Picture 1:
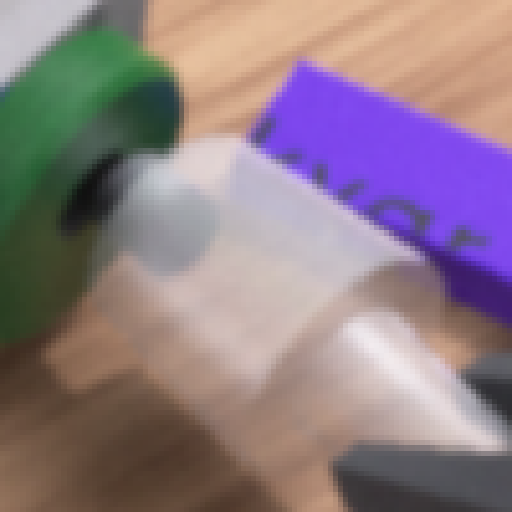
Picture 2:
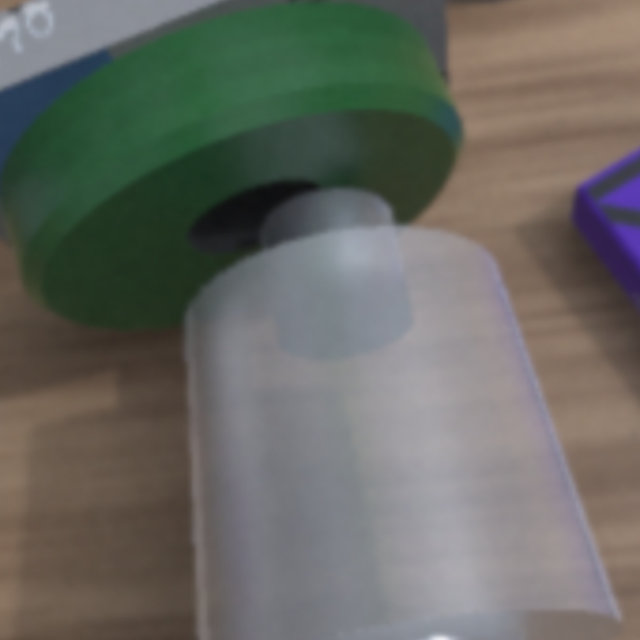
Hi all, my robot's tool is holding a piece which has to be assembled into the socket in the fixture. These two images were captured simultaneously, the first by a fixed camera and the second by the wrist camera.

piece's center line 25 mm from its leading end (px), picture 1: (239, 283)
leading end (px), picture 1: (126, 190)

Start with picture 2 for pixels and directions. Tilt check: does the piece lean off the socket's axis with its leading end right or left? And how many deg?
10° right

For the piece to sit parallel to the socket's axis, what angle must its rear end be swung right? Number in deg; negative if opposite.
10
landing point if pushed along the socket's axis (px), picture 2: (320, 209)

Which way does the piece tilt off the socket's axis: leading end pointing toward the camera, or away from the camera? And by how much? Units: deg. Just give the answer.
7° away

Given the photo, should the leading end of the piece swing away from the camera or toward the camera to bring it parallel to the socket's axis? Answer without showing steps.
toward
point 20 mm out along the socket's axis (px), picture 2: (320, 388)

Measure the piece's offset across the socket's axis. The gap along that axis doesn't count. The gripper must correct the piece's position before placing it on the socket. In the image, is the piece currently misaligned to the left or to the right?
To the right

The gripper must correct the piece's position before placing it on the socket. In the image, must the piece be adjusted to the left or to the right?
To the left

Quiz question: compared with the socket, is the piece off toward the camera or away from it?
Away from it
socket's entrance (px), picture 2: (256, 217)
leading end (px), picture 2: (325, 221)
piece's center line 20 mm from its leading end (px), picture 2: (357, 391)
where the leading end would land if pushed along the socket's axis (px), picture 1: (118, 185)
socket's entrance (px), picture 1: (91, 193)
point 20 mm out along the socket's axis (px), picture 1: (197, 266)
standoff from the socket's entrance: 1.6 mm
